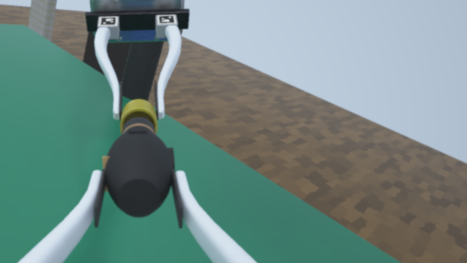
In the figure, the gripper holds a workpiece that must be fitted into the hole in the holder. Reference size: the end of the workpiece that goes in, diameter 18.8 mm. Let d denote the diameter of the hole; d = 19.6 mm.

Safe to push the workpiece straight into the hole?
Yes. It's lined up and straight, so slide it straight in.
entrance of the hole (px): (138, 127)
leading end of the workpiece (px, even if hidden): (138, 132)
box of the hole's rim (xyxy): [122, 111, 155, 142]
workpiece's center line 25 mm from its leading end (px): (138, 147)
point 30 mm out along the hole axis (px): (138, 143)
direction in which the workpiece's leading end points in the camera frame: [0.02, -0.28, 0.96]
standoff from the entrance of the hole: 11.6 mm
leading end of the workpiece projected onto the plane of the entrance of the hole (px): (138, 127)
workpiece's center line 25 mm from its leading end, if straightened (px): (138, 148)
